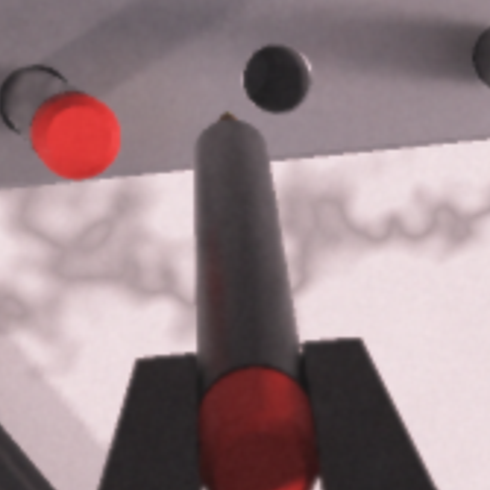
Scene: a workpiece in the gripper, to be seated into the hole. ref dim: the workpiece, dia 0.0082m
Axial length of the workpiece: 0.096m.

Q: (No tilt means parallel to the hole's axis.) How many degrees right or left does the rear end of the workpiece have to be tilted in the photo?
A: 8° right.

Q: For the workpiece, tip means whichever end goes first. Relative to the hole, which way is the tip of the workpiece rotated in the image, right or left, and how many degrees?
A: Right, 8 degrees

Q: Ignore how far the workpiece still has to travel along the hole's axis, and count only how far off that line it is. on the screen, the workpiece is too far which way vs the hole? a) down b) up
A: a

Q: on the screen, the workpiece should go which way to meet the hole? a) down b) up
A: b

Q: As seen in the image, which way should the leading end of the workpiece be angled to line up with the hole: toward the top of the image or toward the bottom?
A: bottom

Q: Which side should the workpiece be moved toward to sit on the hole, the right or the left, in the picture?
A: right
